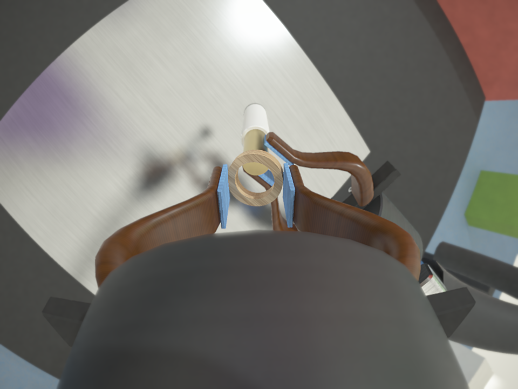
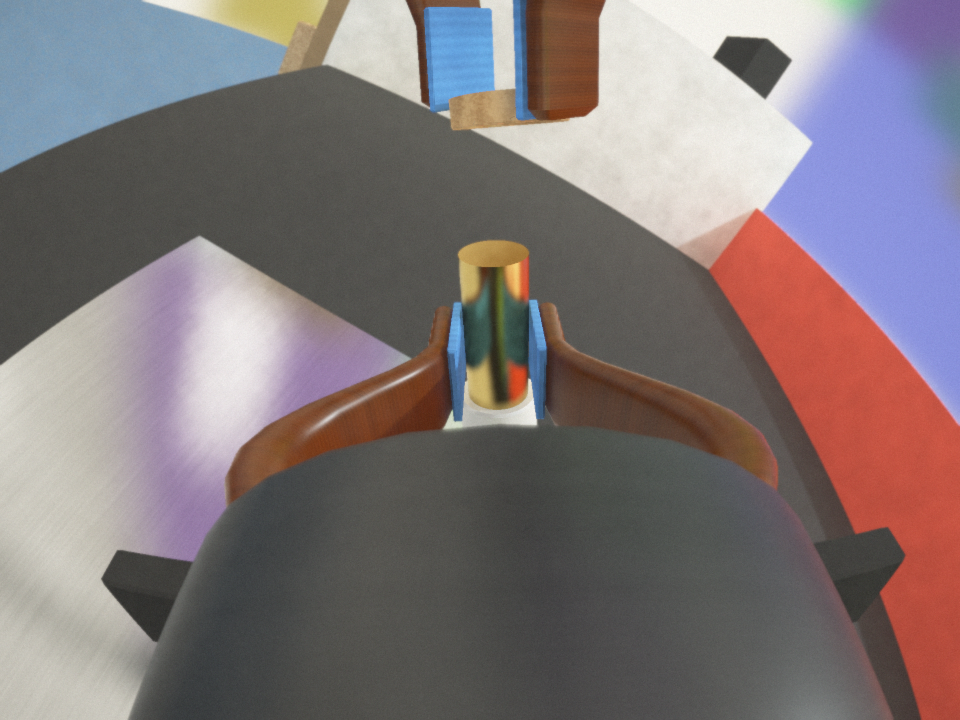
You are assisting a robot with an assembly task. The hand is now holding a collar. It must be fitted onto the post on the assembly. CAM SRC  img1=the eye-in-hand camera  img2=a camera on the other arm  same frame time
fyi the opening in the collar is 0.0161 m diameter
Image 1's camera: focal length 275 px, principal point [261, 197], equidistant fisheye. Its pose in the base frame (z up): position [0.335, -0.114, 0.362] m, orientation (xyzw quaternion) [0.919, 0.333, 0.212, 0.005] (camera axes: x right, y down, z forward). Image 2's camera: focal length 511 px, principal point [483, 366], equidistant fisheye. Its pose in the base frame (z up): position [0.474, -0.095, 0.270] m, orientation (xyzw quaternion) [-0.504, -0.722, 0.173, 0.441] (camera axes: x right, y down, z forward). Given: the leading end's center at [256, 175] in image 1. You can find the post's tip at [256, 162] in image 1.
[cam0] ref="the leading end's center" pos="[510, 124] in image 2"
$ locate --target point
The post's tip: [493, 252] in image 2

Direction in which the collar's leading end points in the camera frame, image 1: [0.14, -0.45, 0.88]
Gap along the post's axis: 26 mm
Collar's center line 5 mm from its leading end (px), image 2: [508, 99]
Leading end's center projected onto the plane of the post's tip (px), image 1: [256, 152]
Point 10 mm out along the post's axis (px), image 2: [491, 206]
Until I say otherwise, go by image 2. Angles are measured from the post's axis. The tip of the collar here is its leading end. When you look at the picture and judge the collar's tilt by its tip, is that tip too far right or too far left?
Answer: The tip is too far right.
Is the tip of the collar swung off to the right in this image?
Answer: Yes.
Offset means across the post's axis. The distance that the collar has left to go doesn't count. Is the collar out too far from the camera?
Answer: Yes
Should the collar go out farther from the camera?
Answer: No
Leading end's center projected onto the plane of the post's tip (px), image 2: [513, 245]
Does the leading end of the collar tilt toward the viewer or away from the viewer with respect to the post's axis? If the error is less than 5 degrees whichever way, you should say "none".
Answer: Toward
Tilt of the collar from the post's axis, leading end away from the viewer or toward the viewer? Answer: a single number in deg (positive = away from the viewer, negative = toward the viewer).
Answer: -10
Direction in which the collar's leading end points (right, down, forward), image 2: [0.09, 0.90, 0.42]
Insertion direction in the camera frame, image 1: [-0.03, -0.52, 0.85]
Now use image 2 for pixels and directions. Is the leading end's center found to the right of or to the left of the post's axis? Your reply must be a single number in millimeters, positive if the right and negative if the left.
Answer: 4
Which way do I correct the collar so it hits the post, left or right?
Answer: left
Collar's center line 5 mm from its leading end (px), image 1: [254, 180]
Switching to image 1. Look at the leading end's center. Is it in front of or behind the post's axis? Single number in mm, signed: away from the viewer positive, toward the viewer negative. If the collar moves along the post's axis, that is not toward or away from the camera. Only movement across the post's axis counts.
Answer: -6
